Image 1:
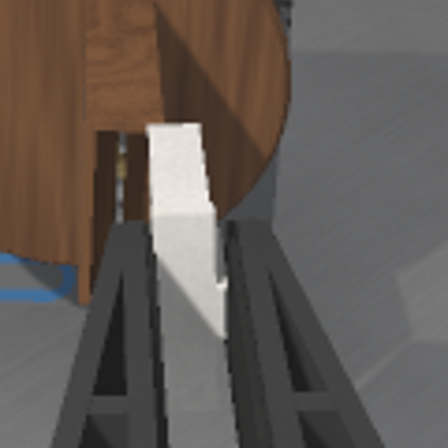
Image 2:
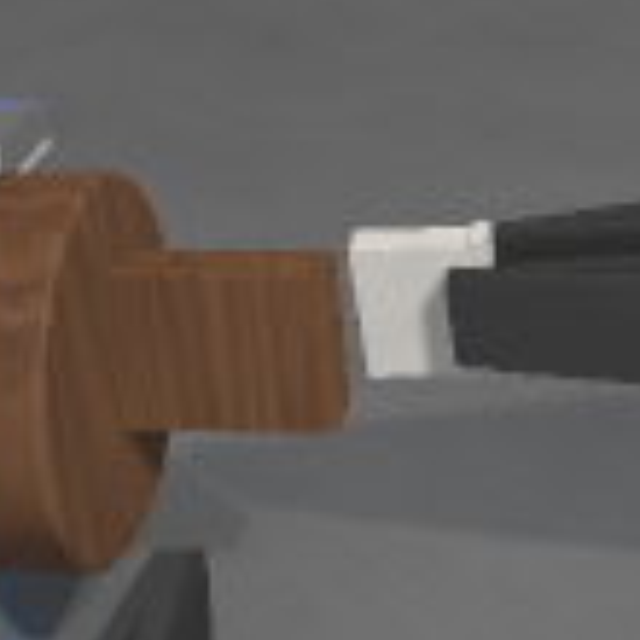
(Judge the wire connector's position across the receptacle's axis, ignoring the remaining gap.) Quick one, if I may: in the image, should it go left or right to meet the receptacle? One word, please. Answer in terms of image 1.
left
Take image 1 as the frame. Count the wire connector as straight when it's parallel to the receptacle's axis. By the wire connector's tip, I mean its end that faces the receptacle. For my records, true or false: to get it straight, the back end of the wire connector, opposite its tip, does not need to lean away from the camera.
False
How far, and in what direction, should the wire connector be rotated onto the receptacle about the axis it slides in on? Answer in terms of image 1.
4 degrees clockwise
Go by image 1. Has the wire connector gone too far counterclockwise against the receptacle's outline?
Yes
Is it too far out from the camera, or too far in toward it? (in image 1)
Too far in toward the camera, 2.2 mm.
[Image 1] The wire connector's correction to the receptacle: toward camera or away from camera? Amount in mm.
Away from camera, 2.2 mm.
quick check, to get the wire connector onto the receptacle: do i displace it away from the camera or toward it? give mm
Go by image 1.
away from the camera, 2.2 mm
